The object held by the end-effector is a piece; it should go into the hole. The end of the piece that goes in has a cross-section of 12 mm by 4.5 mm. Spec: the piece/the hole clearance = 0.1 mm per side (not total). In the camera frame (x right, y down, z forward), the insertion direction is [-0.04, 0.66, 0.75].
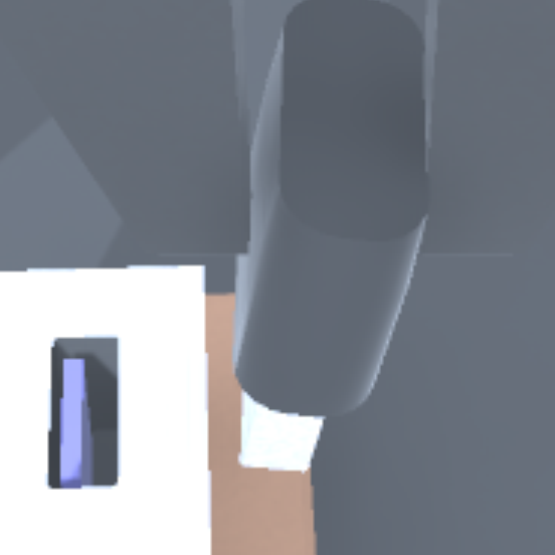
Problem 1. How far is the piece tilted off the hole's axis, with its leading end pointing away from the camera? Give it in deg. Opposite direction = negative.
2

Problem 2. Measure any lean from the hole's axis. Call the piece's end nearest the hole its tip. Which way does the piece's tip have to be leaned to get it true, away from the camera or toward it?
Toward

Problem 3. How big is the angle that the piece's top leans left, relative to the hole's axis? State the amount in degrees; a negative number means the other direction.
-8

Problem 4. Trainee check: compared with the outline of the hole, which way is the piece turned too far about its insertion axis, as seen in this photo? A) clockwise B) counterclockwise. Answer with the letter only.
A

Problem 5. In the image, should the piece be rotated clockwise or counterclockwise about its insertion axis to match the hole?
counterclockwise

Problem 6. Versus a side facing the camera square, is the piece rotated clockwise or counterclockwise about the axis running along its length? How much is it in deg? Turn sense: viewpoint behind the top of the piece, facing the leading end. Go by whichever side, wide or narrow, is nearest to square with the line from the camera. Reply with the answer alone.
12 degrees counterclockwise

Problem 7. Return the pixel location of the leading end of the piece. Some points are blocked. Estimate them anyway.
(275, 392)

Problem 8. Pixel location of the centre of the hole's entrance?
(84, 410)

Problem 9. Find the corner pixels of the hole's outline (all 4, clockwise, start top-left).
(52, 338), (119, 335), (118, 486), (46, 489)

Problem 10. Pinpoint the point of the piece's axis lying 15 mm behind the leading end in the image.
(311, 264)

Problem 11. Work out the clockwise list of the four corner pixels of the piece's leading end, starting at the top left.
(245, 315), (309, 322), (307, 473), (239, 467)

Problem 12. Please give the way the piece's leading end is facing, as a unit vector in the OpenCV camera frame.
[-0.17, 0.63, 0.76]

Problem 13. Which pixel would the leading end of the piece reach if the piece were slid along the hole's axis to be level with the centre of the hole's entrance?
(275, 411)

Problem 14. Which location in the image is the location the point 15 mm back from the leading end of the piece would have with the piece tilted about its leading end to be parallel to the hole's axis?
(278, 256)
